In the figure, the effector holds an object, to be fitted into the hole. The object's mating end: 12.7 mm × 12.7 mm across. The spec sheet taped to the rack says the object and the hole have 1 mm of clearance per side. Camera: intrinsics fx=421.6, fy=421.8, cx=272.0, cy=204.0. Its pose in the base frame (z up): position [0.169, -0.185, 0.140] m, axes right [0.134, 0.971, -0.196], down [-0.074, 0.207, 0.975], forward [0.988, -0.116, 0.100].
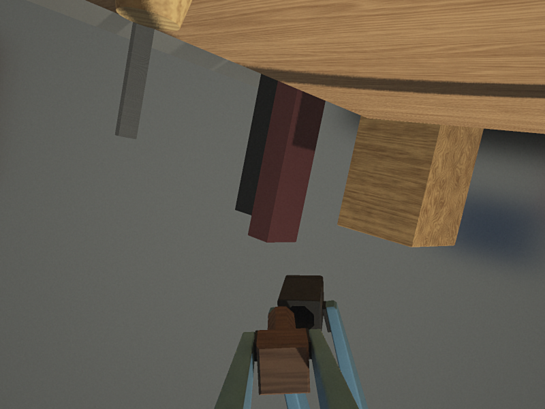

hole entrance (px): [299, 319]
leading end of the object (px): [281, 319]
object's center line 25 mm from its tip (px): [282, 339]
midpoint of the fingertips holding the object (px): [282, 336]
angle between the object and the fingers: 0°
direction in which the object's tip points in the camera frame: [0.00, -0.09, 1.00]
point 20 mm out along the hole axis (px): [294, 342]
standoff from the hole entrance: 1.7 mm
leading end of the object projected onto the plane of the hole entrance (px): [281, 317]
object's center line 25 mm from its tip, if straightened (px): [272, 348]

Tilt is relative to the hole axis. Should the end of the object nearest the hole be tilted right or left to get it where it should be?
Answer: right

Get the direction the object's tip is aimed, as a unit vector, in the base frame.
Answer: [0.99, -0.13, 0.01]

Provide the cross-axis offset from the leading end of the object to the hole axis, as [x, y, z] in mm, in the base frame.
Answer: [-0.2, 8.7, -1.1]

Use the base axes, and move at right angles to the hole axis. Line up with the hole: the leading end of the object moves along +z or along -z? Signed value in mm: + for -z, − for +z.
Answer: +1.1

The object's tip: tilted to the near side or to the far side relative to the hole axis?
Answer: far side

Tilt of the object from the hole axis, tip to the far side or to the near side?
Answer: far side
